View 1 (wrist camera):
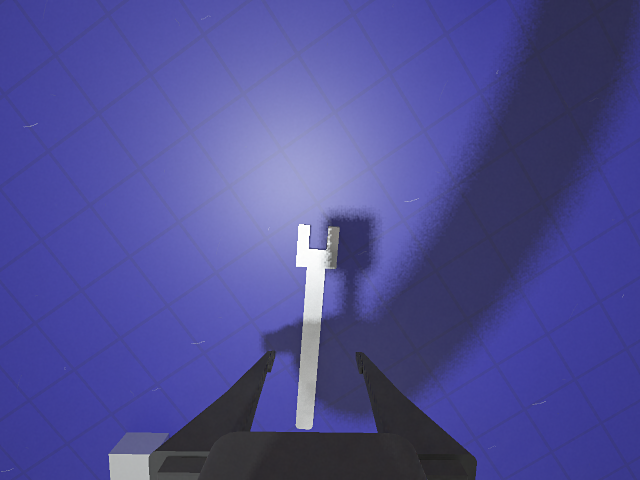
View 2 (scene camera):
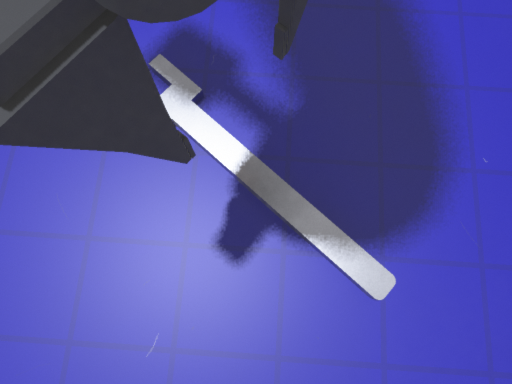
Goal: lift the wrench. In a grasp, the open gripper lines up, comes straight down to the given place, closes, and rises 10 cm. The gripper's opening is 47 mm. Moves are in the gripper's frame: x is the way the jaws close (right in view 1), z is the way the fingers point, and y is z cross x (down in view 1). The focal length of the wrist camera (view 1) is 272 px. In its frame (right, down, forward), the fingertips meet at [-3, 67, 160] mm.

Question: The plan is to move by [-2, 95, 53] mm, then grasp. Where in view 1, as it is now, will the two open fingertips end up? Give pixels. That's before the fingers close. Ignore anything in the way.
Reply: [283, 428] and [340, 429]

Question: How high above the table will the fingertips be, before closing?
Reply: 8 mm

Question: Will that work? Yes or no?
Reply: No

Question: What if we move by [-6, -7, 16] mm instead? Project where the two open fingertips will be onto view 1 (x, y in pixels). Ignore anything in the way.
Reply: [269, 329] and [342, 330]

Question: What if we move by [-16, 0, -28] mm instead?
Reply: [233, 383] and [330, 384]
